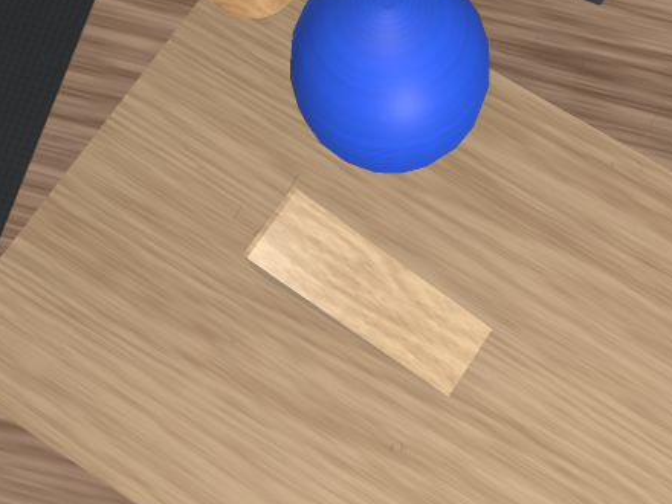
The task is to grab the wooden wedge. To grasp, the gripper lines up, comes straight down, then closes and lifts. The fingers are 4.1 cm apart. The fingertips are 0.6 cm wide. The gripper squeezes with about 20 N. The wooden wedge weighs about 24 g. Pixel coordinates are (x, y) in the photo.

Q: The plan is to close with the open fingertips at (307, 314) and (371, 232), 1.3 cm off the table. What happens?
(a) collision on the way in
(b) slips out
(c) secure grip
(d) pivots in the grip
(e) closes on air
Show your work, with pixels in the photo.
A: Way in: clear.
The fingers overlap it by 0.5 cm from their tips.
Width at the pads: 3.2 cm
Once gripped, the pads press on it head-on.
Weight: about 24 g
Center of mass: (347, 280), 0.3 cm horizontally from the middle of where it's gripped
The pads can hold that.
Answer: c
